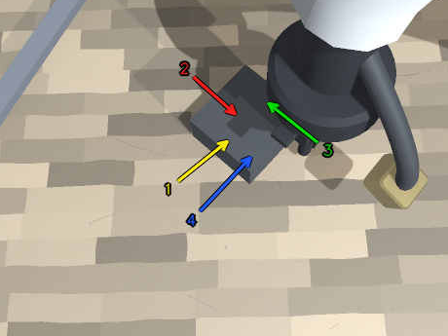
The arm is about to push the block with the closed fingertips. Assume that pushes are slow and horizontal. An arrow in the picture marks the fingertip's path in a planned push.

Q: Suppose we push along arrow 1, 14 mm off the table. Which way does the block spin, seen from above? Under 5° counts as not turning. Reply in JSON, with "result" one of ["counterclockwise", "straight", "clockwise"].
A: {"result": "straight"}
